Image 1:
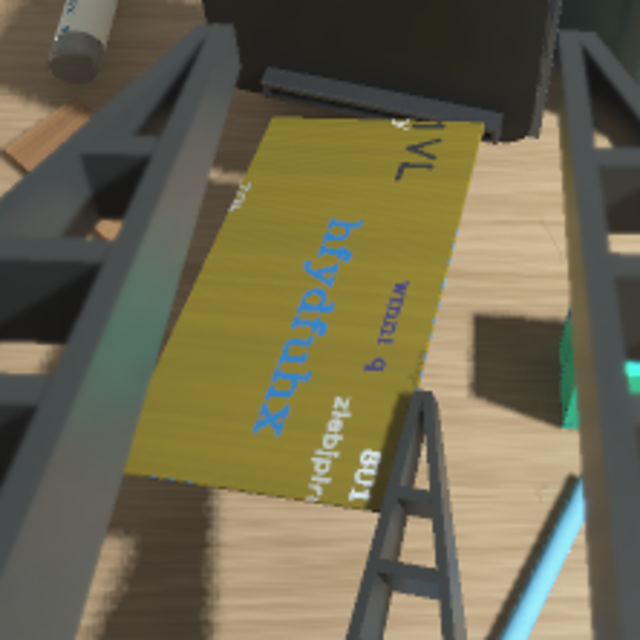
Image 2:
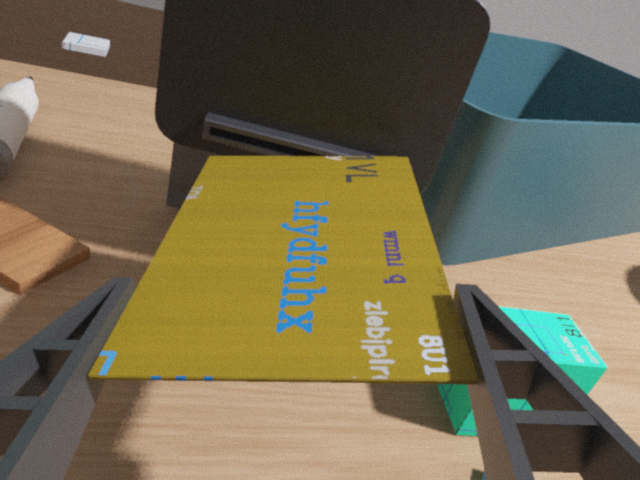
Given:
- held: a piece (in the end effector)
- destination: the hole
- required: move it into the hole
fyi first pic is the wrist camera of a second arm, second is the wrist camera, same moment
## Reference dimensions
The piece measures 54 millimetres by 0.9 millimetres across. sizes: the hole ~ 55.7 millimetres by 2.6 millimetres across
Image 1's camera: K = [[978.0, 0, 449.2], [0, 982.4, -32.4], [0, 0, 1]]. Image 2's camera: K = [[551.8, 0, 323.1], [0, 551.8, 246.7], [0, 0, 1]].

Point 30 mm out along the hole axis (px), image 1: [341, 219]
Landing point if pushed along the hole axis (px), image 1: [378, 112]
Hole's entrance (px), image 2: [308, 155]
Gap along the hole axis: 3 mm
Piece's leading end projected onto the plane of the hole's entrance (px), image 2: [309, 154]
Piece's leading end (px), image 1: [375, 120]
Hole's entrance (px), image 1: [378, 113]

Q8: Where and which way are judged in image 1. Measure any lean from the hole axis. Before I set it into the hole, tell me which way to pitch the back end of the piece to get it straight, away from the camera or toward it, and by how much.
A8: Away from the camera by 2°

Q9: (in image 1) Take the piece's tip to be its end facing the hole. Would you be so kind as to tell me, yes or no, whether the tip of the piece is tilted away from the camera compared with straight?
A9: Yes
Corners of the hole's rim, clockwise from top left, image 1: [268, 88], [491, 133], [490, 140], [268, 95]
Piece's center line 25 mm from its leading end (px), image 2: [304, 195]
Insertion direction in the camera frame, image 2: [0.03, -0.54, 0.84]
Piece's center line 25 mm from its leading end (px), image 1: [344, 205]
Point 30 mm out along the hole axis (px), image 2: [301, 207]
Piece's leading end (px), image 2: [308, 157]
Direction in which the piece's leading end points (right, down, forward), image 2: [0.02, -0.50, 0.87]

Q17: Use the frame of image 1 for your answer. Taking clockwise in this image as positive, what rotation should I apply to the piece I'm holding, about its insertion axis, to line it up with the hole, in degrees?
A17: +15°

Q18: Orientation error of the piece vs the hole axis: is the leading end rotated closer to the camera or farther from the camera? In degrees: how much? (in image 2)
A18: 2° farther
